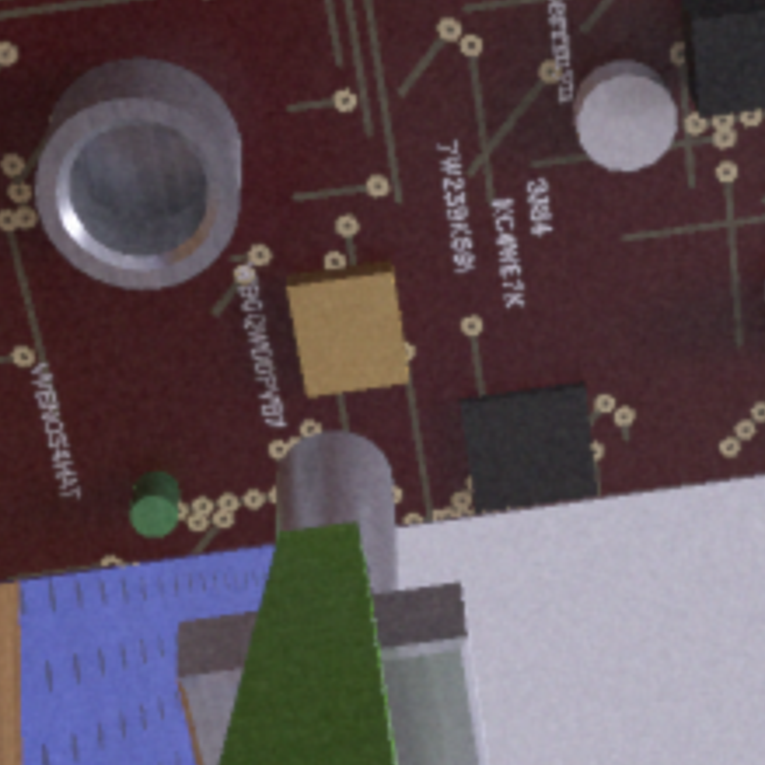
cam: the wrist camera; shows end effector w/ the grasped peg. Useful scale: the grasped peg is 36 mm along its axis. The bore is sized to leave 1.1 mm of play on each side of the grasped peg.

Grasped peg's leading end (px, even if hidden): [333, 477]
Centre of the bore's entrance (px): [137, 195]
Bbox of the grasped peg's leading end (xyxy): [285, 434, 382, 518]
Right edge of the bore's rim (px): [208, 200]
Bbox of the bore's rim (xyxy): [67, 128, 208, 260]
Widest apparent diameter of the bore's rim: 142 px
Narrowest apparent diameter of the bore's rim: 129 px
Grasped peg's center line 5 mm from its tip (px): [335, 512]
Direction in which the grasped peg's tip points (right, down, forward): [-0.09, -0.56, 0.82]
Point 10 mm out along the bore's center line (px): [130, 248]
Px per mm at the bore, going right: 13.5
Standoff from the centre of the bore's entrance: 19 mm
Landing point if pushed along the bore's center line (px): [330, 363]
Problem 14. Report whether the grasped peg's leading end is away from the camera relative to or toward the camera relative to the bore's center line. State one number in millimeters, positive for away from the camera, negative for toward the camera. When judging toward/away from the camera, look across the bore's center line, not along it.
13
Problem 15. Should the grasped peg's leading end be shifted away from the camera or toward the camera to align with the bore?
Toward
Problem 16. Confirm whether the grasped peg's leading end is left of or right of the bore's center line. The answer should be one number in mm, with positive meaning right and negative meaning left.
15
